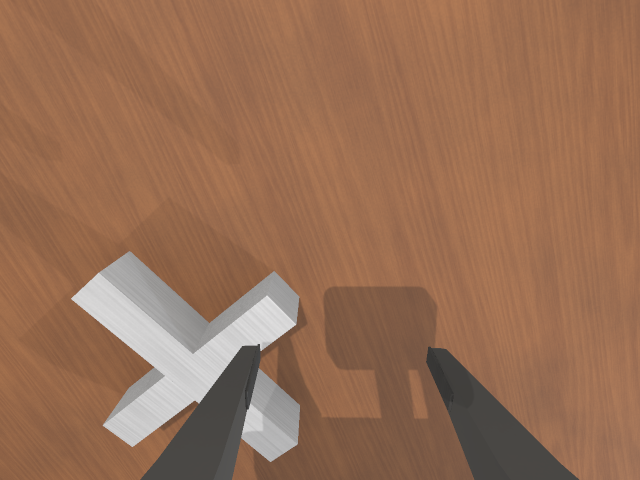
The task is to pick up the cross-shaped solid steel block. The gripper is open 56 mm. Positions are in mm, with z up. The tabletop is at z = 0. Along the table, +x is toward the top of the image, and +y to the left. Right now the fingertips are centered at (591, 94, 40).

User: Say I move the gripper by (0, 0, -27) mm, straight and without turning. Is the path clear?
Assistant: No.

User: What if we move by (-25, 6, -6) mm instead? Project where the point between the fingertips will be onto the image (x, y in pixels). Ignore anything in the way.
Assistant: (325, 398)

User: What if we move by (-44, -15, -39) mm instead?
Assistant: (366, 377)

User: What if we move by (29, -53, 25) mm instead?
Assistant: (574, 317)

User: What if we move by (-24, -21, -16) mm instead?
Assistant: (391, 377)
